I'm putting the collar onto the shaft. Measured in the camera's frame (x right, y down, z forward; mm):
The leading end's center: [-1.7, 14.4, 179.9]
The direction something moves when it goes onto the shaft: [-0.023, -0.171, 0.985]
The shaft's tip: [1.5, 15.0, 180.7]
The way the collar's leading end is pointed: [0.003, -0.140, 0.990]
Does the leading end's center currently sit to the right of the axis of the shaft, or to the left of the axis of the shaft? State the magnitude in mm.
Left, 3 mm
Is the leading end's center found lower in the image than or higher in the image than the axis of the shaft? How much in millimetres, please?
Higher, 1 mm
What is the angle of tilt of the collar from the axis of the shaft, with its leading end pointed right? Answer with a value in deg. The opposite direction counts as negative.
+1
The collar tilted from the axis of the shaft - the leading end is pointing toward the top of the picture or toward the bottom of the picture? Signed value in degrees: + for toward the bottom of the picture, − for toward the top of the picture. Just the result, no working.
+2
